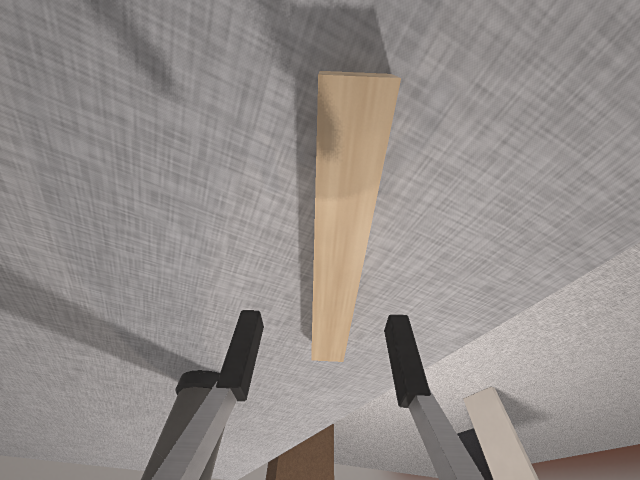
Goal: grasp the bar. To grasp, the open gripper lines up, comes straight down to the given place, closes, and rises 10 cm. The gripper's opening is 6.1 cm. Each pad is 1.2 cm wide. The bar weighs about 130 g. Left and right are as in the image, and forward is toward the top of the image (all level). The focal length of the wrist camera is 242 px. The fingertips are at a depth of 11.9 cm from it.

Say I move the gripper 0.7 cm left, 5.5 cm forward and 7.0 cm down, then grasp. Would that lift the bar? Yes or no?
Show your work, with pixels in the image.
Open fingertips: [262, 158] and [367, 159]
Their height above the table: 1.1 cm
Way in: a finger hits the bar at [373, 154].
Answer: No

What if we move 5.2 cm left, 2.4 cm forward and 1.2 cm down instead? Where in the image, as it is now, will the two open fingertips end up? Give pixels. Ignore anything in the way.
[151, 263] and [278, 267]
